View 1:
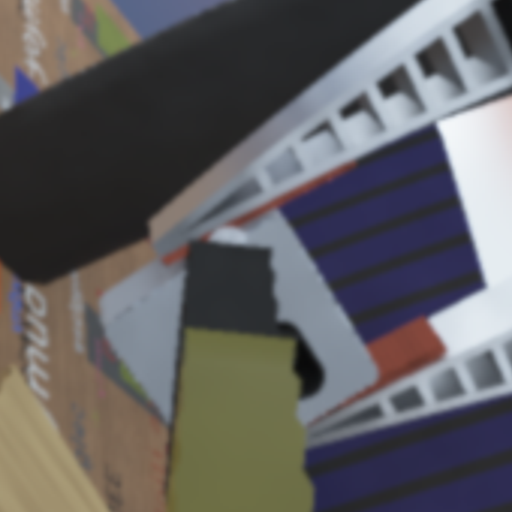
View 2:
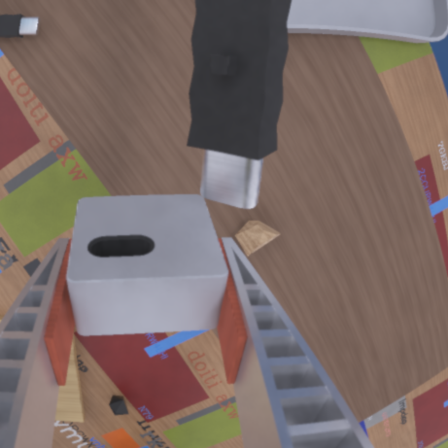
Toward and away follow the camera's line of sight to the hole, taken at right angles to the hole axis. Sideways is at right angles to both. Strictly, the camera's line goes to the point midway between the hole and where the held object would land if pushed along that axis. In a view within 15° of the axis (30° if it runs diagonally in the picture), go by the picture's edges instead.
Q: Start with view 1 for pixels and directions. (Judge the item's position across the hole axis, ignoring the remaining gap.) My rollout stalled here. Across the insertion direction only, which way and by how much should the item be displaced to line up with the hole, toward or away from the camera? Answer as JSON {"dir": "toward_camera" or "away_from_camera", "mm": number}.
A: {"dir": "away_from_camera", "mm": 21}
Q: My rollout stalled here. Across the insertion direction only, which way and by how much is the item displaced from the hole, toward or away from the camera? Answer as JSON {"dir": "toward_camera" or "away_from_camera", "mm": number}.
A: {"dir": "toward_camera", "mm": 21}
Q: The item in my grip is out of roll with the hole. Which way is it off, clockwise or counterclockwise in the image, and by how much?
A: Clockwise, by 38.7°.
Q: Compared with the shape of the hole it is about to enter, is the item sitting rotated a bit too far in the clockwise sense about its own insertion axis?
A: Yes
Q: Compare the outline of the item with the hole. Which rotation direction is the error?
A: Clockwise
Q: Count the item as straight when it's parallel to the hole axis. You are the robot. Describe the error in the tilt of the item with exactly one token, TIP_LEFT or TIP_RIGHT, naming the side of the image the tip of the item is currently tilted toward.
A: TIP_RIGHT
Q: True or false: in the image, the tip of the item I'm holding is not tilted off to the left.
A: True
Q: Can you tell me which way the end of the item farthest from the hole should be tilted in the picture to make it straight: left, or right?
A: Right
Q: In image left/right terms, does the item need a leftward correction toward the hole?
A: No
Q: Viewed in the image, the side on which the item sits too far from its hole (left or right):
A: Left
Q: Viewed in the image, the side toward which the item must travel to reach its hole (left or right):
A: Right
